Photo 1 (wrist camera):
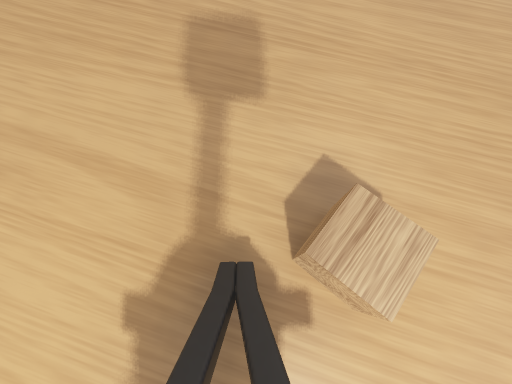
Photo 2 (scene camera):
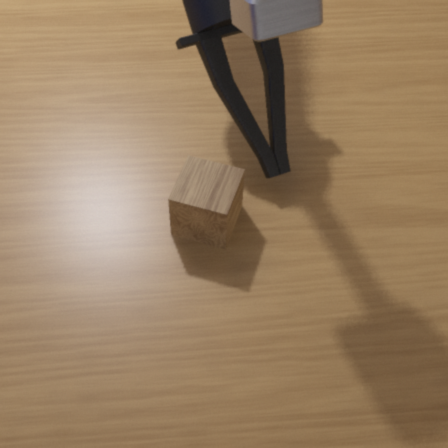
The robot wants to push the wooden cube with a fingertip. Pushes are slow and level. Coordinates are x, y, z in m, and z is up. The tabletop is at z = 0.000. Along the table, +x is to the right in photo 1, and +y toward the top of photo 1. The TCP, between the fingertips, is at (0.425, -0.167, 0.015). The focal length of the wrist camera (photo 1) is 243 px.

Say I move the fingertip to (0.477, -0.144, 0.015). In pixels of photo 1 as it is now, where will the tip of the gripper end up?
(333, 223)

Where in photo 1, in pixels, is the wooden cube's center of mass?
(354, 251)

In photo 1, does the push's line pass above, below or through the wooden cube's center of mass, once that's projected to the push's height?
Above it

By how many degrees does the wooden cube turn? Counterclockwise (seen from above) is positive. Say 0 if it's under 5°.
-31

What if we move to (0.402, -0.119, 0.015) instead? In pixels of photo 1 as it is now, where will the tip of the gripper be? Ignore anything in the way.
(199, 182)
